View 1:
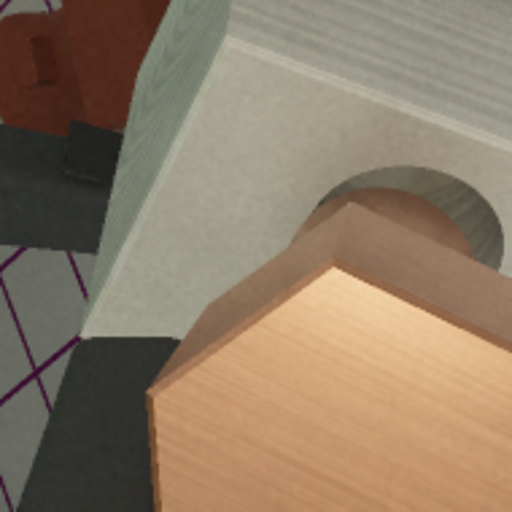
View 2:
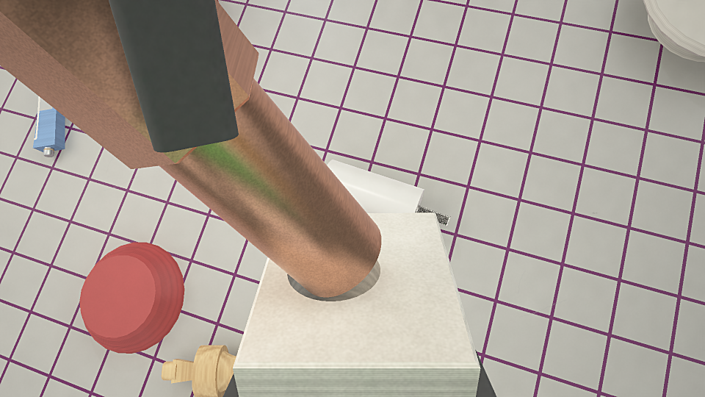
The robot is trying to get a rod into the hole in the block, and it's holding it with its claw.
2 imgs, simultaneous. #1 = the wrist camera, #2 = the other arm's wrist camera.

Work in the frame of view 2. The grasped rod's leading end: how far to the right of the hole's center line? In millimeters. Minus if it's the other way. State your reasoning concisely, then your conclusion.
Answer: Leading end at (339, 254), hole at (334, 269)
Gap along the axis ≈ 5.7 mm
Pushed straight in, it lands at (340, 275)
Its miss has a component of 6.6 px to the right
Scale that way ≈ 4.44 px/mm
Offset = 6.6 / 4.44 = 1.5 mm
=> +1.5
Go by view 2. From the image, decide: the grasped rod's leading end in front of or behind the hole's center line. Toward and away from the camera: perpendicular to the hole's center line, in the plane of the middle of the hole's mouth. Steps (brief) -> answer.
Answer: View 2: leading end at (339, 254), hole at (334, 269)
View 1: leading end at (379, 290), hole at (403, 246)
Let g be the gap along the axis, d the offset away from view 2's camera, and s the offset to the right in view 2
s ≈ 1.5 mm
In view 2 it looks 3.2 mm out along the axis: 0.79 g + 0.61 d - 0.01 s = 3.2
In view 1 it looks -2.6 mm across the axis (right is positive): 0.93 d - 0.36 s = -2.6
Solving: g = 5.8 mm, d = -2.2 mm
=> In front
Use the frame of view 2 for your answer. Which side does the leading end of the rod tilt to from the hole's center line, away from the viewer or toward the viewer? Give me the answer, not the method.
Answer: Away
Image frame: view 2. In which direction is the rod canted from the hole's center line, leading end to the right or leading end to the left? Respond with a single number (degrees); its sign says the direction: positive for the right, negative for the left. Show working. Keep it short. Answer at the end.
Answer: Leading end at (339, 254)
50 mm back along its center line: (161, 75)
If it were straight, that would be at (329, 3)
The difference has a component of 165.0 px to the left
At about 6.48 px/mm, that's 165.0 / 6.48 = 25.5 mm
Its rear end leans asin(25.5 / 50) = 31° that way, so its leading end points to the right
=> +31
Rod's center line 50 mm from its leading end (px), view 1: (365, 406)
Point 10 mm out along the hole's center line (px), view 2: (332, 232)
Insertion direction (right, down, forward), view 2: [0.02, 0.88, 0.48]
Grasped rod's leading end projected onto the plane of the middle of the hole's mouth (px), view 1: (379, 251)
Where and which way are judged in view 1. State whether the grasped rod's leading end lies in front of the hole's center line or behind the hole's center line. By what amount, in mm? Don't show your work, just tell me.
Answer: Behind, 0.6 mm
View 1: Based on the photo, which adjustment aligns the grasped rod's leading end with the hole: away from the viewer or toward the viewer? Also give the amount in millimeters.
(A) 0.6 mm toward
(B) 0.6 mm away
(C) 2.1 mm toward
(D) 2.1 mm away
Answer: A
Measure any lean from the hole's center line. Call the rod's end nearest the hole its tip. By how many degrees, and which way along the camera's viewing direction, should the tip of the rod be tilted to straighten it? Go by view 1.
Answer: 33° toward the camera
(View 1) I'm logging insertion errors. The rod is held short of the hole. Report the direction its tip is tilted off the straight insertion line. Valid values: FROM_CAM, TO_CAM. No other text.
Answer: FROM_CAM
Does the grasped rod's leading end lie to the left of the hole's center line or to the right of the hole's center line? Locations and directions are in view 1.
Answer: Left
